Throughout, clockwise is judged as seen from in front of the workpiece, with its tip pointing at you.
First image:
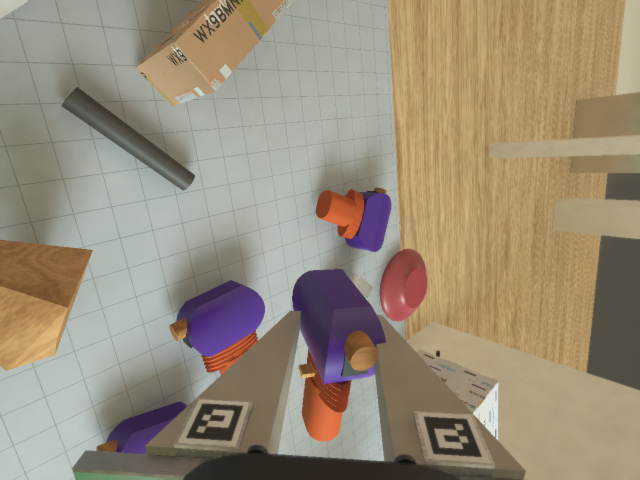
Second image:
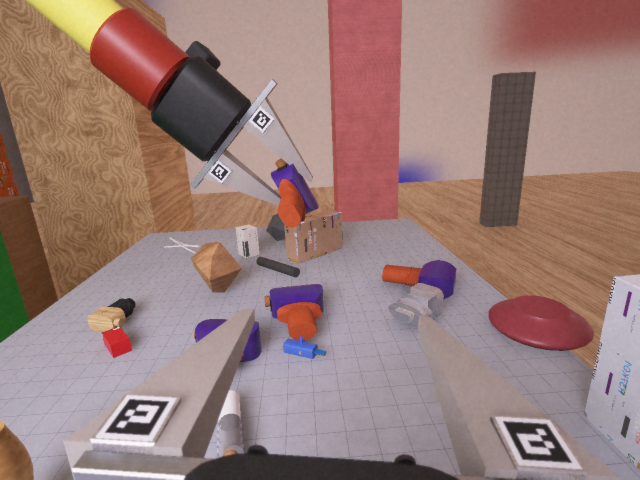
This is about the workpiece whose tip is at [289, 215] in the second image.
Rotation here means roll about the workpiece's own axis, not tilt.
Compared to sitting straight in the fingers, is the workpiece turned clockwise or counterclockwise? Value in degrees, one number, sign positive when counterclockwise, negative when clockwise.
-21
